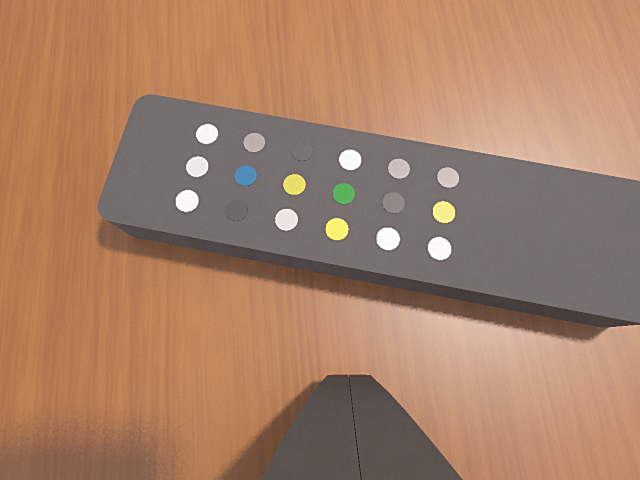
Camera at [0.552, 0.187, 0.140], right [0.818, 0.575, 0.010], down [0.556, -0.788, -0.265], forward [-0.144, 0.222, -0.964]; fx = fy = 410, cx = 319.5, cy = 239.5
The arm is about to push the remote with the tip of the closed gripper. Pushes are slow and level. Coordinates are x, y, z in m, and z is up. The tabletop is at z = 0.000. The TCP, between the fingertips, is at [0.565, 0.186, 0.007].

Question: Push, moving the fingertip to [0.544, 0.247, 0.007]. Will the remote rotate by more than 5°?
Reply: Yes

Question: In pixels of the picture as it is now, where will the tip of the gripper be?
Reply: [394, 190]

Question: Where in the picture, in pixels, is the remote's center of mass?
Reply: [376, 210]

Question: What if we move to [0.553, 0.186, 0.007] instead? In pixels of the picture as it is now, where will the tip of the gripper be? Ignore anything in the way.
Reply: [316, 355]

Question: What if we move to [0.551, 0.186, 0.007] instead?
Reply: [311, 352]
